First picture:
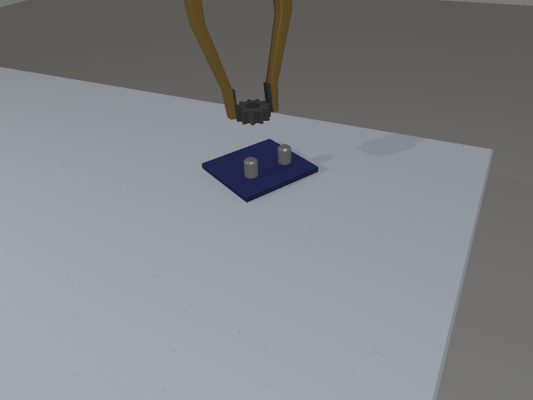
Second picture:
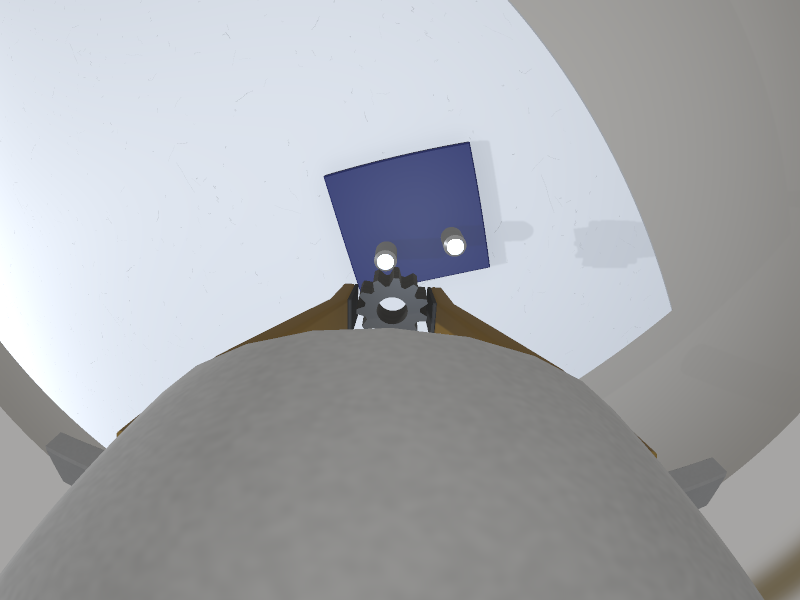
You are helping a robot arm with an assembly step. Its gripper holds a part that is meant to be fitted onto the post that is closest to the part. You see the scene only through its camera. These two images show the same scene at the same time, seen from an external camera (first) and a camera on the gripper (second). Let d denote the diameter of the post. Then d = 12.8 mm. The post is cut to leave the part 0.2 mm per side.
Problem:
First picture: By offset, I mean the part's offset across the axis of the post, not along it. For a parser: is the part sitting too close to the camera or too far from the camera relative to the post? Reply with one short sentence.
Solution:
It is too far from the camera.
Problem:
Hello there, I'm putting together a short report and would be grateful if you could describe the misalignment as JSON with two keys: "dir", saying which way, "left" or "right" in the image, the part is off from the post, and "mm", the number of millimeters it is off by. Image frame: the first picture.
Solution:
{"dir": "right", "mm": 4.7}
